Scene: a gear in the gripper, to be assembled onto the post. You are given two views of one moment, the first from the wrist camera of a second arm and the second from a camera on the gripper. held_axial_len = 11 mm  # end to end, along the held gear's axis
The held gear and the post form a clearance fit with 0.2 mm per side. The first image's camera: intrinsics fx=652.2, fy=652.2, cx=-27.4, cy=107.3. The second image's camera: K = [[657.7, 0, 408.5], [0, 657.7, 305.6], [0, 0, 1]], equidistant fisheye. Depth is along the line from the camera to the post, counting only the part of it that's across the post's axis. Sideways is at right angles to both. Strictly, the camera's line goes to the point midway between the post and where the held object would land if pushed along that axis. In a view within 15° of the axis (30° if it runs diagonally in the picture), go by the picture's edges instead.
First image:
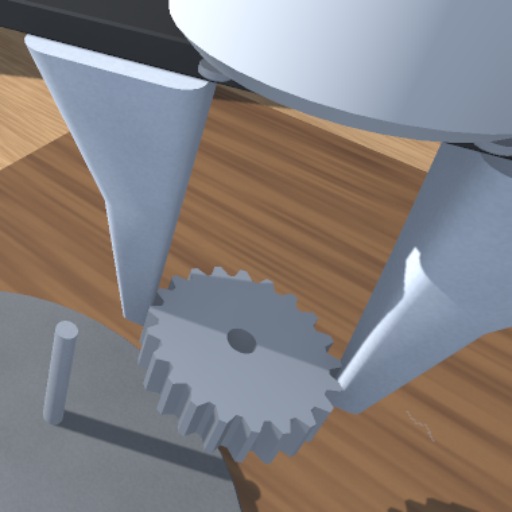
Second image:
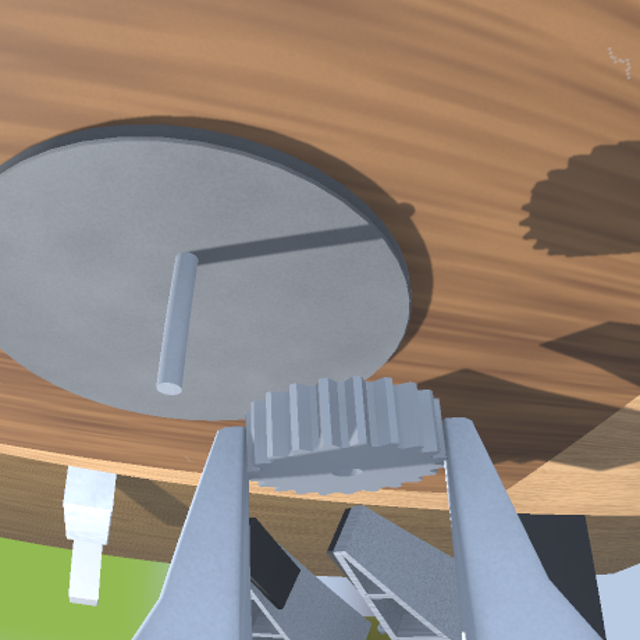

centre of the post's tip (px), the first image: (66, 329)
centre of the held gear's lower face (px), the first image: (227, 372)
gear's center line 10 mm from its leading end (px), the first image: (239, 345)
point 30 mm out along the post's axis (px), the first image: (82, 233)
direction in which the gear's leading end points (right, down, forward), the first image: [-0.02, 0.79, 0.61]
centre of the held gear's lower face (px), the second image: (342, 414)
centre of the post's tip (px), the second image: (169, 388)
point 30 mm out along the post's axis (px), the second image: (155, 535)
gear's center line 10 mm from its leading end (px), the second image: (346, 464)
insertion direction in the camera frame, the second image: [-0.08, -0.82, 0.57]
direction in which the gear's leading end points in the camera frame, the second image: [-0.11, -0.87, 0.48]
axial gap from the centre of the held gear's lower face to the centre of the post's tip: 7 mm
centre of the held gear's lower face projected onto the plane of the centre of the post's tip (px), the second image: (342, 383)
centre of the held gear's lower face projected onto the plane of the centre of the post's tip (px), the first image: (219, 392)
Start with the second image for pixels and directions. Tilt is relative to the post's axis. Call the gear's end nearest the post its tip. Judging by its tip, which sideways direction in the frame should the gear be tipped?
Right
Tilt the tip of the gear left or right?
Right
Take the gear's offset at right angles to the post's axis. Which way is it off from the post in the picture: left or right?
Right
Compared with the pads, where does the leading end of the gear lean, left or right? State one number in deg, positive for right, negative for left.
-1
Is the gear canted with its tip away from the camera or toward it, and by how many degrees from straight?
Tip toward the camera, 6°
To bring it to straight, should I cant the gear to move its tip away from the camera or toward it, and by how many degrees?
Tip away from the camera, 6°
